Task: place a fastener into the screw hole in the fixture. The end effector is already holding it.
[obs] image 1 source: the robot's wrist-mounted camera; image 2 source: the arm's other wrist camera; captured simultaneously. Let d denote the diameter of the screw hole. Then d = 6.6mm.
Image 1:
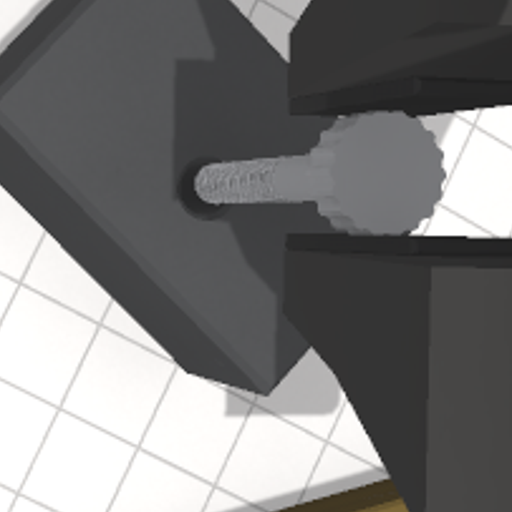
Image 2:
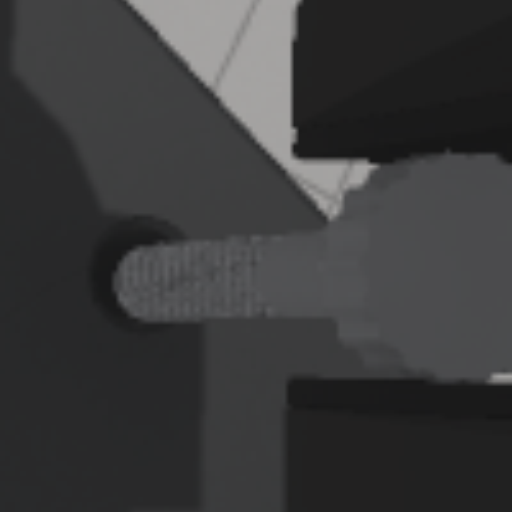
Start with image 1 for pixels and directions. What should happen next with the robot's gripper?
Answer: It's lined up and straight, so guide it straight in.
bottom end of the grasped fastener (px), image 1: (212, 183)
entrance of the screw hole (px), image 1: (207, 188)
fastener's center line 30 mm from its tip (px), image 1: (350, 175)
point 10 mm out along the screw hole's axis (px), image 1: (245, 186)
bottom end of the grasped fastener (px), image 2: (147, 282)
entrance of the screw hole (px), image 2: (143, 274)
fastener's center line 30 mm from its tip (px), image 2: (397, 270)
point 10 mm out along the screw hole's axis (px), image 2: (214, 270)
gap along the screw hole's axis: 1 mm
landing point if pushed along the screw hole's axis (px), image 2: (140, 283)
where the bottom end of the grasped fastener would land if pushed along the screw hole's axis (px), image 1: (209, 184)
